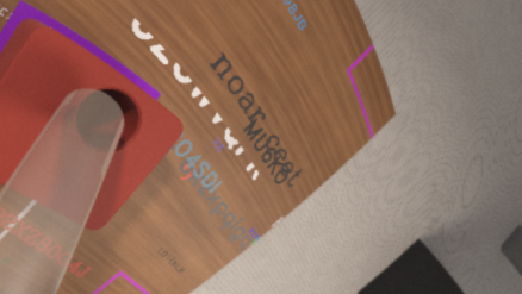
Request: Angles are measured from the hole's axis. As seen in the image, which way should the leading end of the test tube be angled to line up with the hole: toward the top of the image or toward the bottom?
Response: bottom

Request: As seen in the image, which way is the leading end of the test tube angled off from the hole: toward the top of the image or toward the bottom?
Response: top

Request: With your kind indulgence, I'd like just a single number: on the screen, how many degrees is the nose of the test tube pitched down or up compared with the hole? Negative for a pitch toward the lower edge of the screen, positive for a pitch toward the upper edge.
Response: +12°

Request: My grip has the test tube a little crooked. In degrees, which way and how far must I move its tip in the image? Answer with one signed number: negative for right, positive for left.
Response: 26°

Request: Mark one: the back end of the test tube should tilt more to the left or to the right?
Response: right

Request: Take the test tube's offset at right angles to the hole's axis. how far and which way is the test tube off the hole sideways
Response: 11.1 mm left

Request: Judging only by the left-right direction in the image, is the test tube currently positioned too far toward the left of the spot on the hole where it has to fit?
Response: Yes

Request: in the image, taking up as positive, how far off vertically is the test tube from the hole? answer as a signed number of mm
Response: +4.3 mm

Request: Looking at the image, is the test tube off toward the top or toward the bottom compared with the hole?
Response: It's off toward the top of the image.

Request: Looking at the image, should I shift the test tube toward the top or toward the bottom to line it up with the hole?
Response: Shift it toward the bottom of the image.
